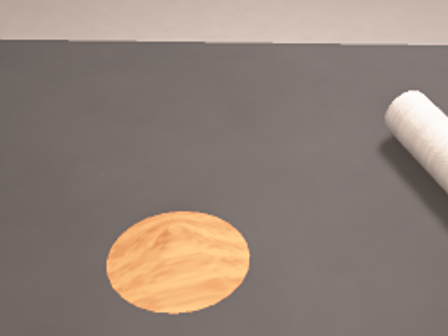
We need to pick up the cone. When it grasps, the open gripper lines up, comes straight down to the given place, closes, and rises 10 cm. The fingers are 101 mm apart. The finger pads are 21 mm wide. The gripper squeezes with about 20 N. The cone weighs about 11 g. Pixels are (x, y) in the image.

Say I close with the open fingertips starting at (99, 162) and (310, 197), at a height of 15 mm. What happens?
The fingers miss it, and close on air.
